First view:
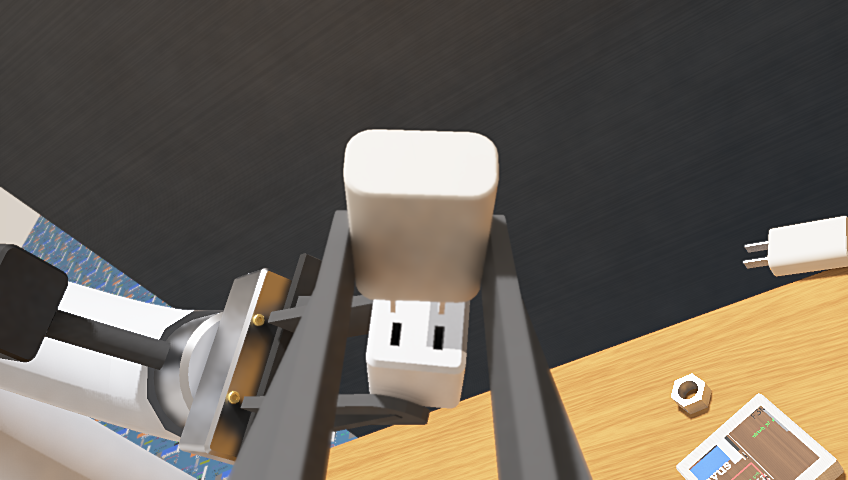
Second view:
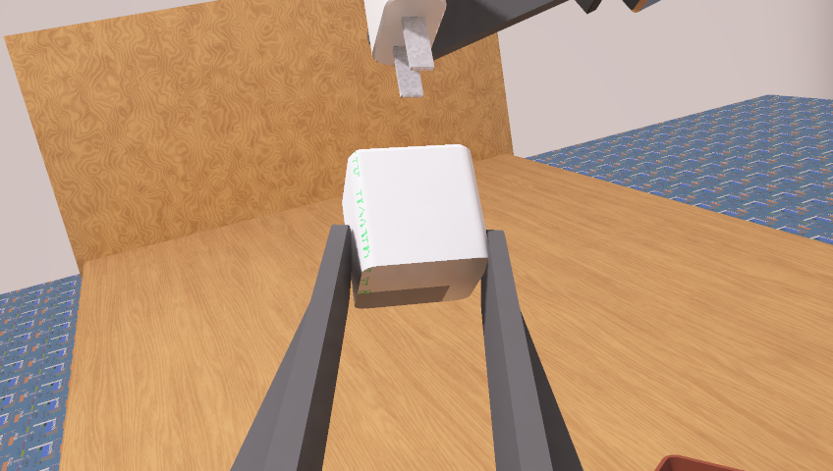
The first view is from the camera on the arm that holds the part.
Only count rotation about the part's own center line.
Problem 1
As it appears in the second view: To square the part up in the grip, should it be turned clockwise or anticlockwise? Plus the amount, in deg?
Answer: 0 deg
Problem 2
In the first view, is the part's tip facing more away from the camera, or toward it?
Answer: away
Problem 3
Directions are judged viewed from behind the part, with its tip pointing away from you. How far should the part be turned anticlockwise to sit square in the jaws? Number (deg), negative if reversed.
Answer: 0
